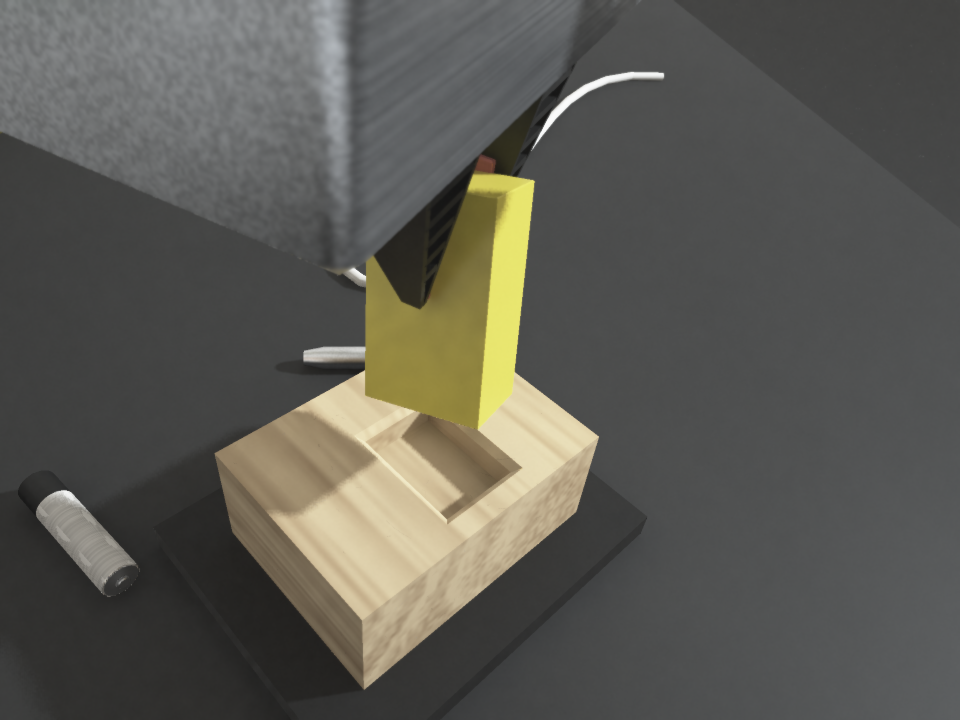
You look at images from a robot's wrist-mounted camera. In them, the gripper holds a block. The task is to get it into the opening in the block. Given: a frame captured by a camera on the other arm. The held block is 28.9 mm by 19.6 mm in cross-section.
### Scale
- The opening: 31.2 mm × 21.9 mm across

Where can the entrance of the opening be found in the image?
(437, 451)
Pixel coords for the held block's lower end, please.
(439, 395)
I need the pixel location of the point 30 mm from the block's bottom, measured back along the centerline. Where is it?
(446, 274)
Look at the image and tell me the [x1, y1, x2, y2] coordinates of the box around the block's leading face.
[364, 364, 512, 430]
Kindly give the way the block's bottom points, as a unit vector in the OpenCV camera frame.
[-0.07, 0.90, 0.43]
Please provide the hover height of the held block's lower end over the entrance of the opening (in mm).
20.1 mm
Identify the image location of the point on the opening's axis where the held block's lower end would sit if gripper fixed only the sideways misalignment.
(442, 397)
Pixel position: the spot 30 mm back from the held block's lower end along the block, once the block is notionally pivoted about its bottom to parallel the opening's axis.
(447, 296)
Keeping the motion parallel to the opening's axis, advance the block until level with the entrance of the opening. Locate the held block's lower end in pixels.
(435, 449)
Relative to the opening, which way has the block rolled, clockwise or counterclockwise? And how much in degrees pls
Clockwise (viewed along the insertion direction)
counterclockwise, 20 deg
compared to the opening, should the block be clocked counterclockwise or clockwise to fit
clockwise
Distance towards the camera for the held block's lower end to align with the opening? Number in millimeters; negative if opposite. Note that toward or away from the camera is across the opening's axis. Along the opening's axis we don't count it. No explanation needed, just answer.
0.6
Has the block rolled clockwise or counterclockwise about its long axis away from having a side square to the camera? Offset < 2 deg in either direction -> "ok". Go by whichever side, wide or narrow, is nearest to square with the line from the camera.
clockwise
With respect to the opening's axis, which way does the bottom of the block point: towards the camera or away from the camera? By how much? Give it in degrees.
towards, 18 deg
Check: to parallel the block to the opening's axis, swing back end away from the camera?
no
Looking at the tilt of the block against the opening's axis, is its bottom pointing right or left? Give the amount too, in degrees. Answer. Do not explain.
right, 1 deg
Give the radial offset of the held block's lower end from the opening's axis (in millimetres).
0.9 mm
